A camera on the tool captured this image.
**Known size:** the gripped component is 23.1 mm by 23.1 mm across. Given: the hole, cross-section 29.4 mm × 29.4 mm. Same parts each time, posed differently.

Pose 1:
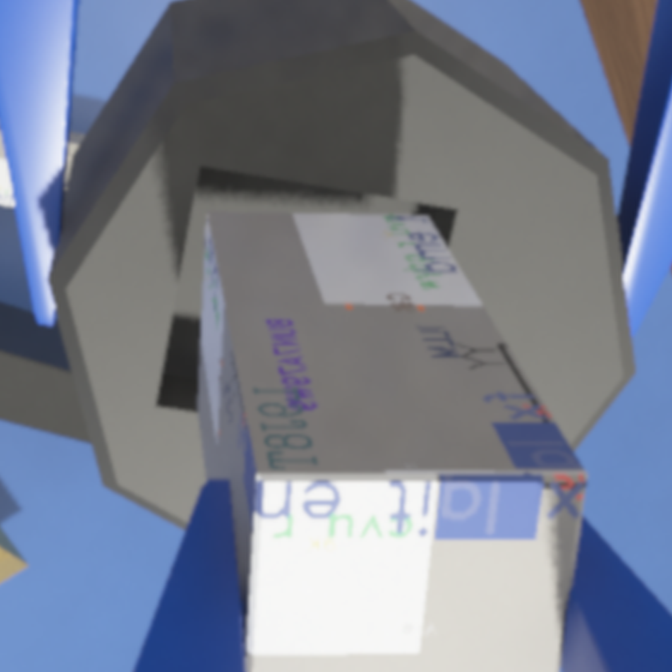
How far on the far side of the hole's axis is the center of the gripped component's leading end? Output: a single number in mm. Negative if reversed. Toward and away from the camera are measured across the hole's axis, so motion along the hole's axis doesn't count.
-3.4
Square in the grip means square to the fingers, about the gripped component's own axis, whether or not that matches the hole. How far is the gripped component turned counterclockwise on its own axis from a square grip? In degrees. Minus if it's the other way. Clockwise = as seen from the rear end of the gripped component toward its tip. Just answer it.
-3
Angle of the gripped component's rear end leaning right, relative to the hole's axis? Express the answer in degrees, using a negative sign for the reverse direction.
1
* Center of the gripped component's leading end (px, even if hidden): (309, 315)
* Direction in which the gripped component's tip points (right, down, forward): [-0.09, -0.35, 0.93]

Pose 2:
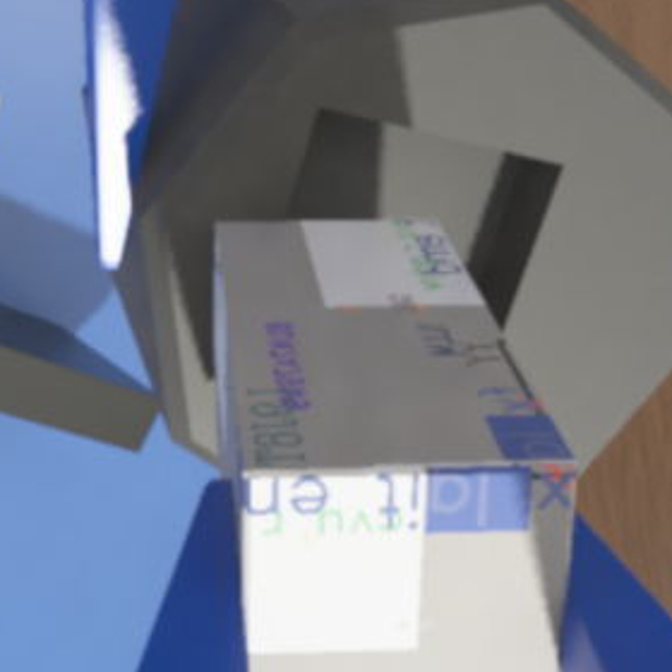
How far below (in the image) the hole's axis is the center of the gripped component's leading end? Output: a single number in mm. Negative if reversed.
4.3
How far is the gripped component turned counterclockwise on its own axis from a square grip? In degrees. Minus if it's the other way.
0
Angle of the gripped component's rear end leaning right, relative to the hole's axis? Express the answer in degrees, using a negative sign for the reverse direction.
-9
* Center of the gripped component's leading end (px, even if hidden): (323, 322)
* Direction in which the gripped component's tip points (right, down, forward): [-0.06, -0.33, 0.94]

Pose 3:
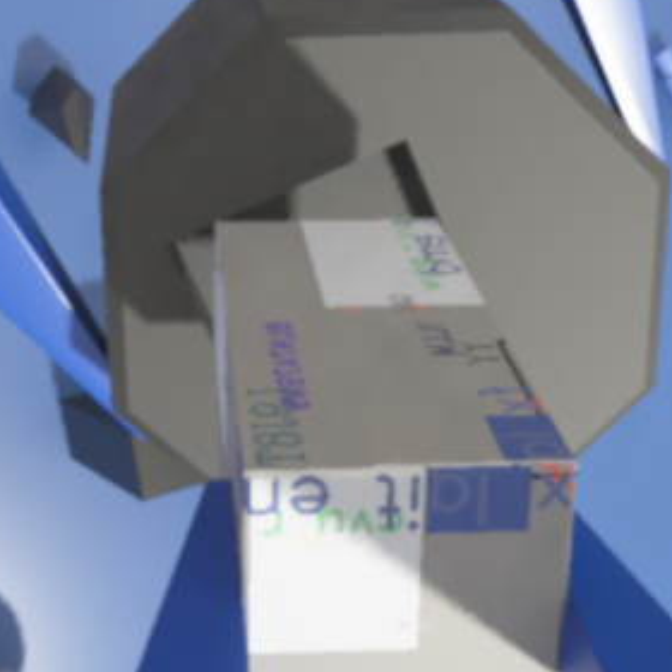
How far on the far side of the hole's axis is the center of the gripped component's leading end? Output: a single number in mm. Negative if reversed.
-2.8
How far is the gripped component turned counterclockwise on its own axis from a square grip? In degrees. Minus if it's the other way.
0
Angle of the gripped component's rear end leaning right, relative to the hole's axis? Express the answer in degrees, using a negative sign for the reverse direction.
0
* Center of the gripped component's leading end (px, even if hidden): (323, 322)
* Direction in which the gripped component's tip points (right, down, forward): [-0.06, -0.33, 0.94]

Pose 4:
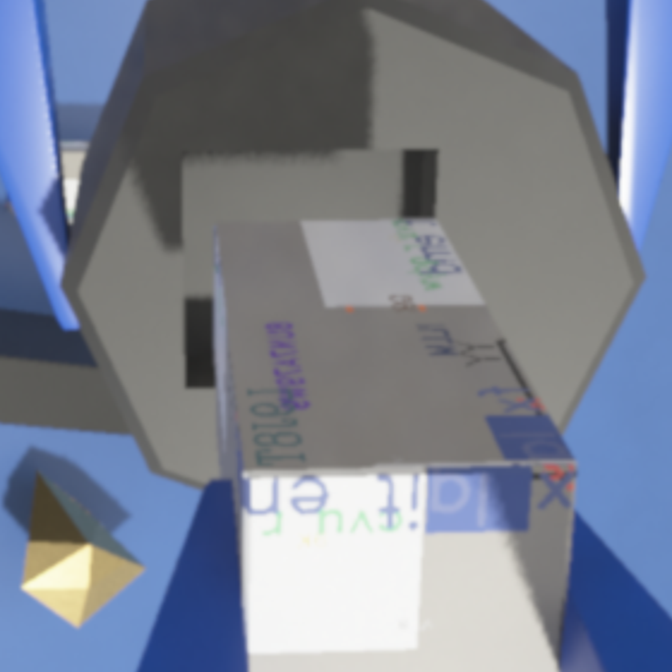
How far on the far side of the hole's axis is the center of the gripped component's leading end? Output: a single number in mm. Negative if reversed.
0.0
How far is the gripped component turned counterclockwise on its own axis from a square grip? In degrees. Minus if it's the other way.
0
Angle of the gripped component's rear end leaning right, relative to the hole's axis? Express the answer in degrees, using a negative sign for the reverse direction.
0
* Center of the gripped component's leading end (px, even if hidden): (323, 322)
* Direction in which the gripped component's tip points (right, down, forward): [-0.06, -0.33, 0.94]

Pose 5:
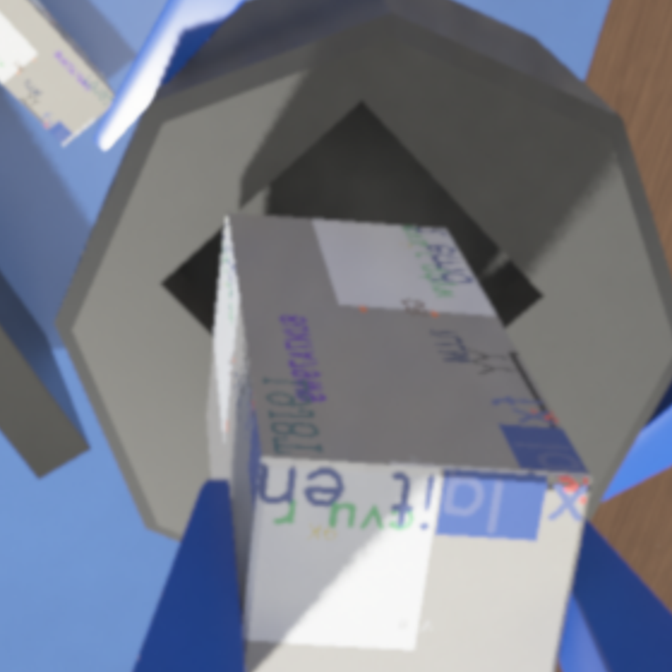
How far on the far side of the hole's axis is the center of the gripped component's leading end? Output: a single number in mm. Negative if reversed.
2.5
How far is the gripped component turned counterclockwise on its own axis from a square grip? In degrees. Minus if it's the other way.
-5
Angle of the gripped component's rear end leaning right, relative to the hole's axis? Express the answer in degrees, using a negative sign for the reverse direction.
4
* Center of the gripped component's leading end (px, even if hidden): (323, 322)
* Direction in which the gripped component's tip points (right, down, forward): [-0.06, -0.33, 0.94]

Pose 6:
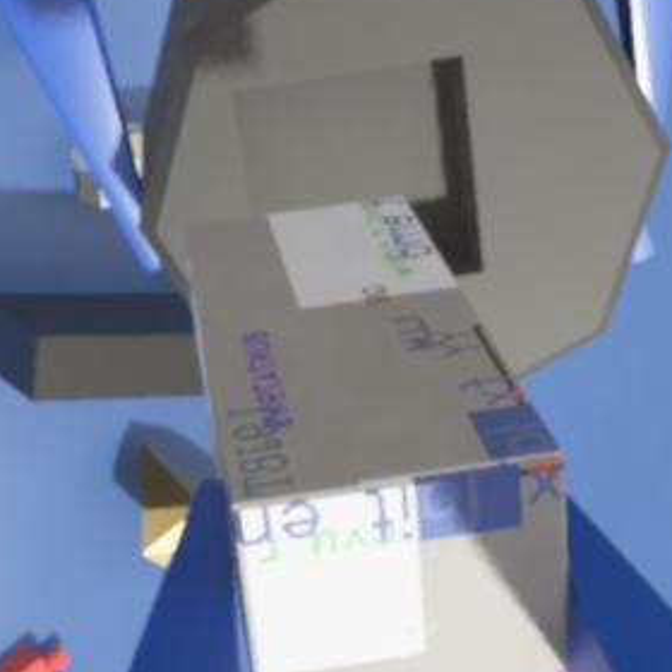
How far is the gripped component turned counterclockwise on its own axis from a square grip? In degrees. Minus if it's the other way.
7
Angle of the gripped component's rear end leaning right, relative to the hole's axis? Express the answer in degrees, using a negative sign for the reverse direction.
2
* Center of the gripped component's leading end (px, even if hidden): (302, 311)
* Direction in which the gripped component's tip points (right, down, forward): [-0.10, -0.36, 0.93]

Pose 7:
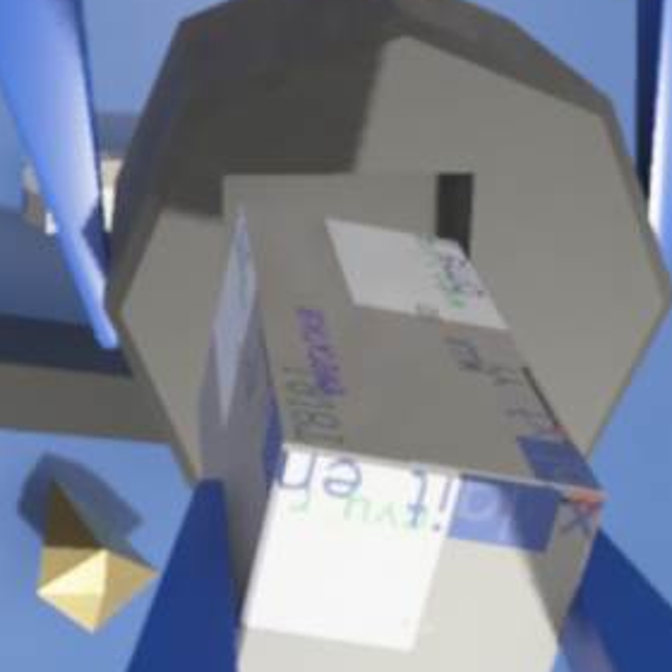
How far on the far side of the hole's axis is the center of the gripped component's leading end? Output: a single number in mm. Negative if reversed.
-4.8
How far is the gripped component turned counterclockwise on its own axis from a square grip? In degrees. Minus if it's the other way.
-12
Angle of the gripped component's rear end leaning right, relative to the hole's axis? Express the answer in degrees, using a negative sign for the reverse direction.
0
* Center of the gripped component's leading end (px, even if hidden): (324, 322)
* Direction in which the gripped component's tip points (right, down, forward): [-0.06, -0.33, 0.94]

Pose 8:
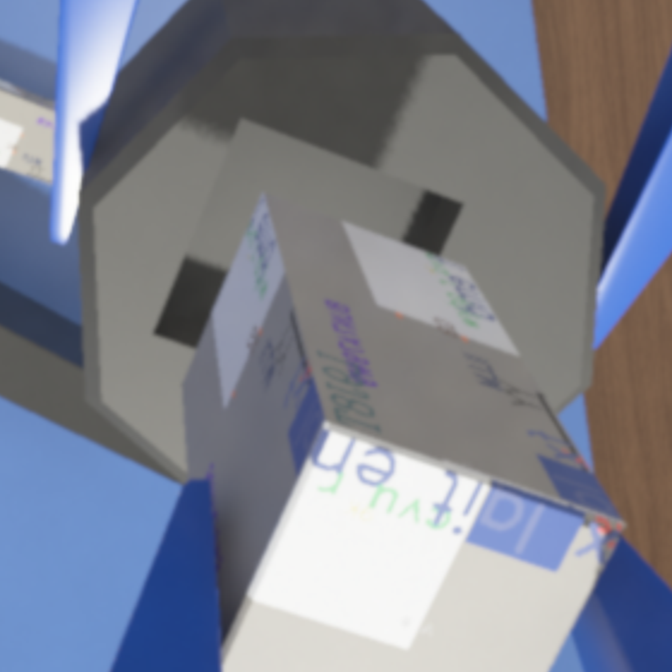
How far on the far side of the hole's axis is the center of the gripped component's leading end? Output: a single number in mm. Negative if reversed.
-2.3
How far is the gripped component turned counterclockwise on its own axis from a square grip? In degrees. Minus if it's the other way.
-22
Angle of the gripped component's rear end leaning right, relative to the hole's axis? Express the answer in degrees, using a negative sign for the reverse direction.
0
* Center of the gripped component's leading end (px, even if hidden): (321, 324)
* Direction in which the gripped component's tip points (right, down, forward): [-0.07, -0.32, 0.94]
